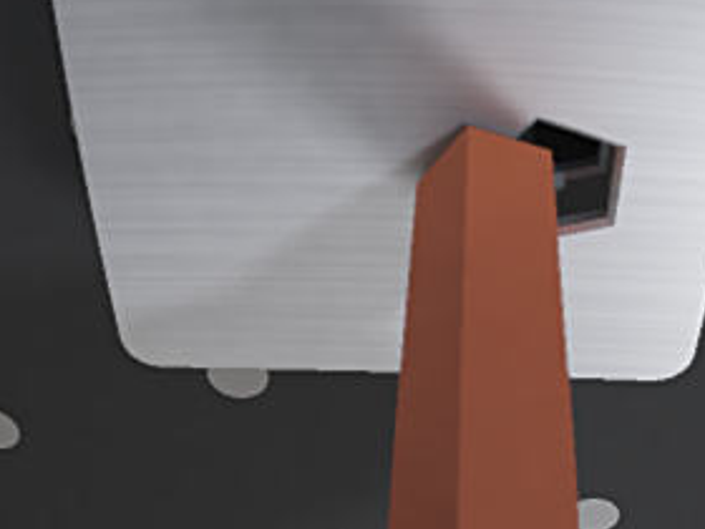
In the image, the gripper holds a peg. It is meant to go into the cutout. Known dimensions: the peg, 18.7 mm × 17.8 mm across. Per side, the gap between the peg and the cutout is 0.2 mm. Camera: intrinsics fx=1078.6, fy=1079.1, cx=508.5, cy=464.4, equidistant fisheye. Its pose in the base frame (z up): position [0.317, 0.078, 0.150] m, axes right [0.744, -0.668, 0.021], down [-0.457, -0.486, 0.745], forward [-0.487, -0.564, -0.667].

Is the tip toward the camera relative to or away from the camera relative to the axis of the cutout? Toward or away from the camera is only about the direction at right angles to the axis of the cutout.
toward
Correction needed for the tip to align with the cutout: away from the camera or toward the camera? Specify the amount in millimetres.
away, 1.3 mm
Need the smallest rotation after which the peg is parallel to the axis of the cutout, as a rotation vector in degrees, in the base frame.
[0, 1, 0]
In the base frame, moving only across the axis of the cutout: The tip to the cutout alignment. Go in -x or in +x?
+x
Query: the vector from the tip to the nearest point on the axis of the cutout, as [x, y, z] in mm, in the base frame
[6.1, -6.5, 0.0]
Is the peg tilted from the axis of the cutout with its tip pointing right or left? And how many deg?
right, 1 degree
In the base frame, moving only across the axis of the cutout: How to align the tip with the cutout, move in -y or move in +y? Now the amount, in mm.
-y, 6.5 mm
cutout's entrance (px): (554, 183)
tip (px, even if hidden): (489, 180)
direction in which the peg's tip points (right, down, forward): [-0.01, -0.76, 0.65]
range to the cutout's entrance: 14.9 cm
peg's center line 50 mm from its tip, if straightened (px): (493, 451)
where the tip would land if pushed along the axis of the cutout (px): (489, 179)
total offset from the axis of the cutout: 8.9 mm
